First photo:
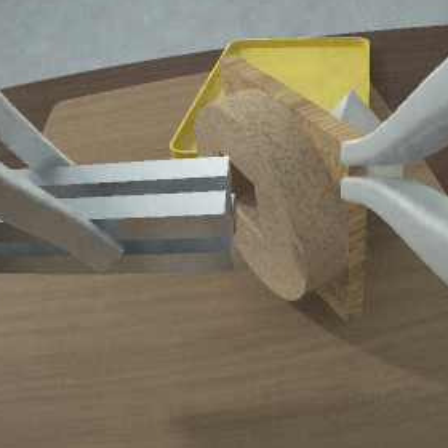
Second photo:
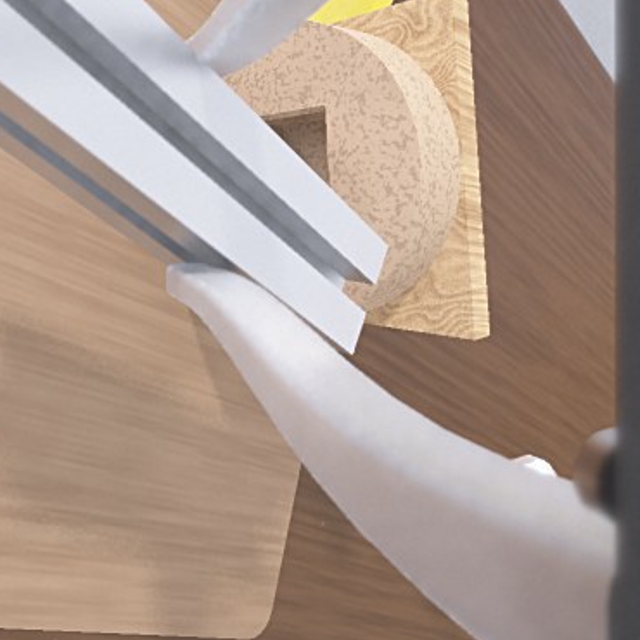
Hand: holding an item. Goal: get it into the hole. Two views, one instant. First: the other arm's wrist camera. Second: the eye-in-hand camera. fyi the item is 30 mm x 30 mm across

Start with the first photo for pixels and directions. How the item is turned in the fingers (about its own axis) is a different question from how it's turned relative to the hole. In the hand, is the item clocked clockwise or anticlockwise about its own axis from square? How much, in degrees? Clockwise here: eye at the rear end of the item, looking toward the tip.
0 degrees

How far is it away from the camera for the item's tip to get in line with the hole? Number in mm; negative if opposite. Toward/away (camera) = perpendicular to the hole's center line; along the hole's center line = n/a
+44.1

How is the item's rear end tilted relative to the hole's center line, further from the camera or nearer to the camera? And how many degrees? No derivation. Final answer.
23 degrees further

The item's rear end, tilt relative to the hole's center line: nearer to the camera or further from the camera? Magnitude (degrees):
23 degrees further

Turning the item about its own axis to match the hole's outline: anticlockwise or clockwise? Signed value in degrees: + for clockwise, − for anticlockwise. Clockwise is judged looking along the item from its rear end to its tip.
-4
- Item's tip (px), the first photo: [231, 213]
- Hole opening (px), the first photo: [239, 194]
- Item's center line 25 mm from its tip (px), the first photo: [165, 216]
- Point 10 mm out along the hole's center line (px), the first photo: [220, 203]
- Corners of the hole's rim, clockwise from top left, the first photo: [219, 153], [252, 185], [260, 236], [229, 202]
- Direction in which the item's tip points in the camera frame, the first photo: [1.00, -0.06, -0.02]
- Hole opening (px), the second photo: [283, 163]
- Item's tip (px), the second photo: [318, 289]
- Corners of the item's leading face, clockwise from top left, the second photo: [291, 236], [388, 246], [352, 354], [255, 328]
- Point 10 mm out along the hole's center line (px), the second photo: [262, 163]
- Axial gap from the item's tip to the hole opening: 20.0 mm
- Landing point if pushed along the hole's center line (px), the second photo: [361, 282]
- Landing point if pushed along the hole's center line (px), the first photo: [277, 191]

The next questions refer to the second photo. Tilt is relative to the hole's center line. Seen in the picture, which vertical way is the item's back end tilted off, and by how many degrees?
Up, 31°

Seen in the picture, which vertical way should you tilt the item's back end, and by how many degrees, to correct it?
Down, 31°
